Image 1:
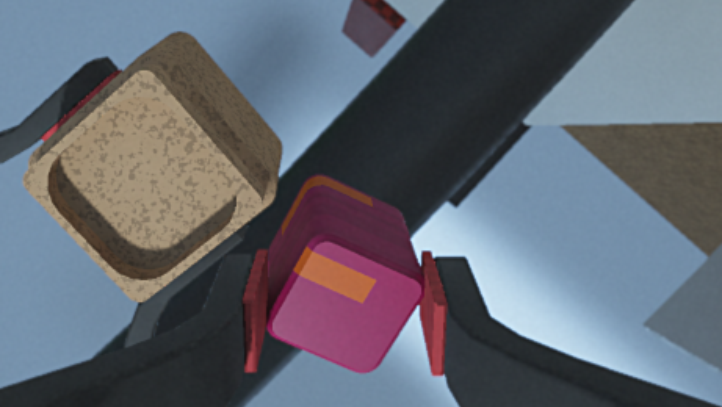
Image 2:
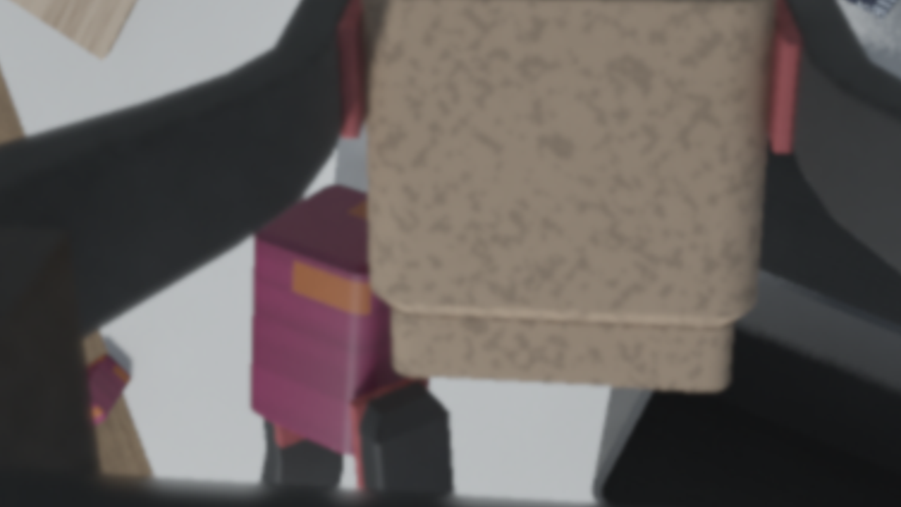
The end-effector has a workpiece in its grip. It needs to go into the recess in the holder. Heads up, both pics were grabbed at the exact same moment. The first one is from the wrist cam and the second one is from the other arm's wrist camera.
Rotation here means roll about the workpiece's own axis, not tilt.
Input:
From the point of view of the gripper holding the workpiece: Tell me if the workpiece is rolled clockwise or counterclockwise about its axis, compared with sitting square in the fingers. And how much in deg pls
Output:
28° clockwise
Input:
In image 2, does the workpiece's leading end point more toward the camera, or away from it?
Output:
toward
